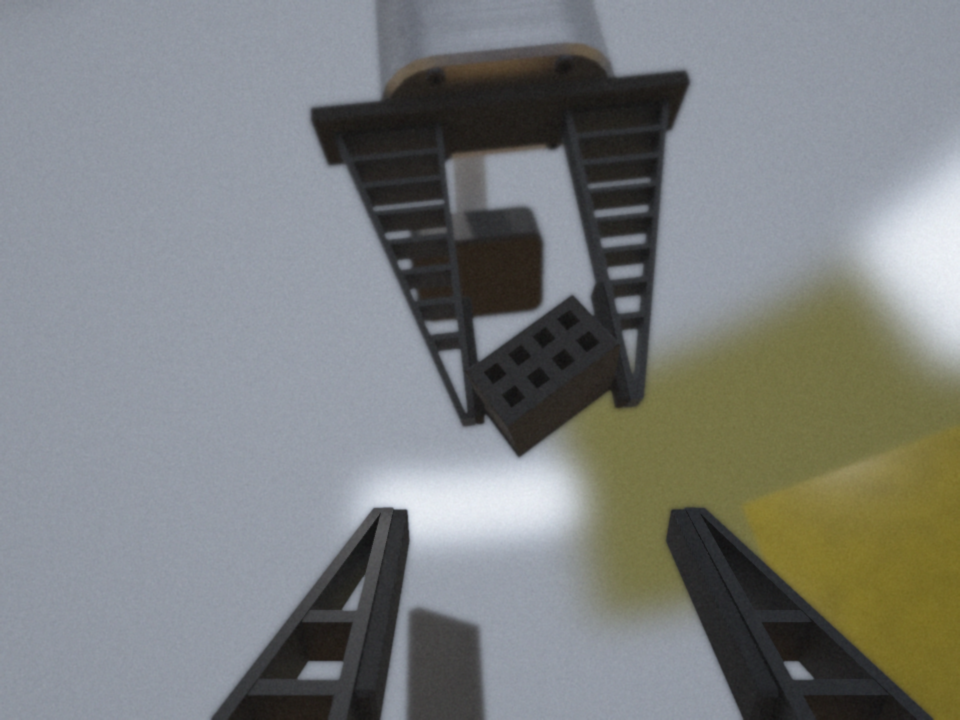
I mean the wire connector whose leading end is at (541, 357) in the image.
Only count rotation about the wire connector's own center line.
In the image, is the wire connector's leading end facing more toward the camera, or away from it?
Toward
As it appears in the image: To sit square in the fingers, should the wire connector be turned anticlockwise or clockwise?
Clockwise
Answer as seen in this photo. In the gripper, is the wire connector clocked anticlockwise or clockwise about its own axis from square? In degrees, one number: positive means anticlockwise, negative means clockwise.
+28
